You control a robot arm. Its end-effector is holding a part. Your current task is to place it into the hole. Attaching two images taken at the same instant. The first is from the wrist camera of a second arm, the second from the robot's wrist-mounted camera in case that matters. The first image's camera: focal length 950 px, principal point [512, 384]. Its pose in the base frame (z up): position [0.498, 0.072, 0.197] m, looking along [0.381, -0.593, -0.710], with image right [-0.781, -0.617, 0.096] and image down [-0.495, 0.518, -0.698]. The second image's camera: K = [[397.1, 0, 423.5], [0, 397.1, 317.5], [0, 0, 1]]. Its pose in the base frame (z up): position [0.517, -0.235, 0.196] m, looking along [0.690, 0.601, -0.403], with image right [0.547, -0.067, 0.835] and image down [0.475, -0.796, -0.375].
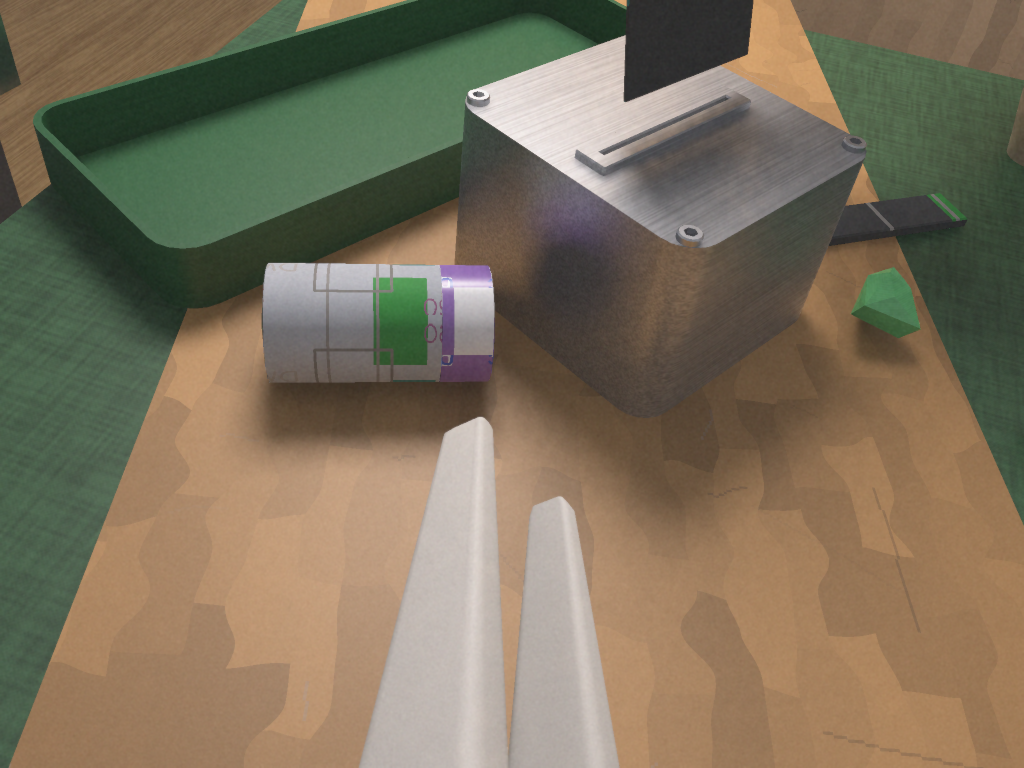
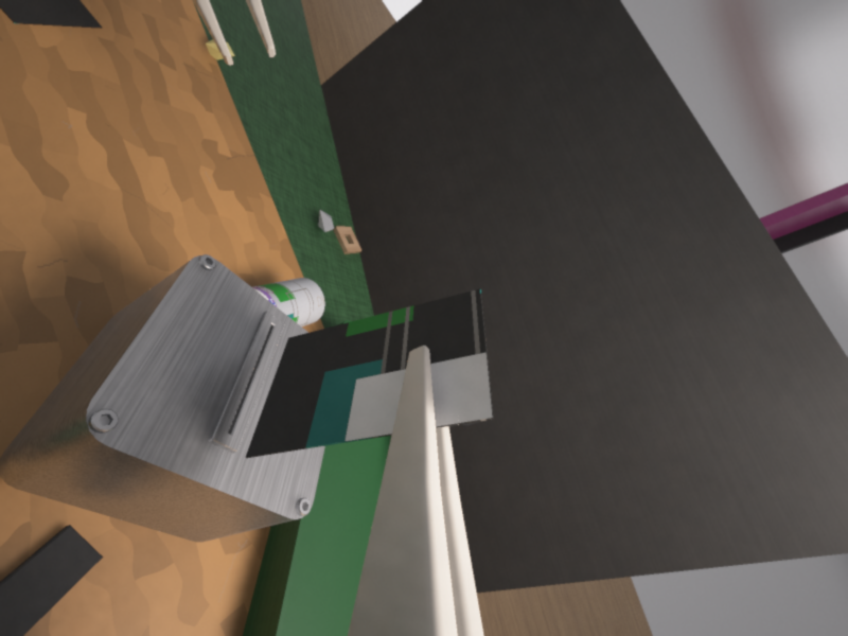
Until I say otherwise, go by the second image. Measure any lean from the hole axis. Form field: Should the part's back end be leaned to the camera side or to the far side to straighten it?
The back end should be leaned 7° to the camera side.
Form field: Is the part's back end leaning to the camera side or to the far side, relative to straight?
The back end leans 7° to the far side.
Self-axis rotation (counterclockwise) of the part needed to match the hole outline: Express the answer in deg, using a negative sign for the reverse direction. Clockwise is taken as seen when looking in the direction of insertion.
0
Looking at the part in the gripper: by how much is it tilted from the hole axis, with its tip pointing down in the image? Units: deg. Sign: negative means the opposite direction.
-10
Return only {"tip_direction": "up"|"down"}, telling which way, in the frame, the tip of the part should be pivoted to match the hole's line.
{"tip_direction": "down"}
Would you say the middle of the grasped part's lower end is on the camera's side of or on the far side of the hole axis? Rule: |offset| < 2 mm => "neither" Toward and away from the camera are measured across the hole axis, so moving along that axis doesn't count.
Camera's side
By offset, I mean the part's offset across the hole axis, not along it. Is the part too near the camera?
Yes
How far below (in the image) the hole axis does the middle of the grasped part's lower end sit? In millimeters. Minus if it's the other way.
9
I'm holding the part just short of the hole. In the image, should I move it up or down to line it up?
up
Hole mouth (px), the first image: [668, 123]
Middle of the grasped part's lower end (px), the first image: [688, 77]
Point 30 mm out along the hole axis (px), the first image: [693, 19]
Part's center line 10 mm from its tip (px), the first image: [691, 40]
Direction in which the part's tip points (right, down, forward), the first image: [0.04, 0.81, 0.58]
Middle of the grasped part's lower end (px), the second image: [269, 390]
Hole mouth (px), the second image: [254, 372]
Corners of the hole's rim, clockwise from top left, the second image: [271, 325], [273, 327], [232, 431], [229, 429]
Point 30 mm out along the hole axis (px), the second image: [306, 347]
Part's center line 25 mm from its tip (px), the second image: [325, 378]
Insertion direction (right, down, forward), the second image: [-0.83, 0.38, 0.40]
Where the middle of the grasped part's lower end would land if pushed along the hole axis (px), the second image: [253, 397]
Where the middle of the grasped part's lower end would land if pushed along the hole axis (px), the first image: [681, 107]
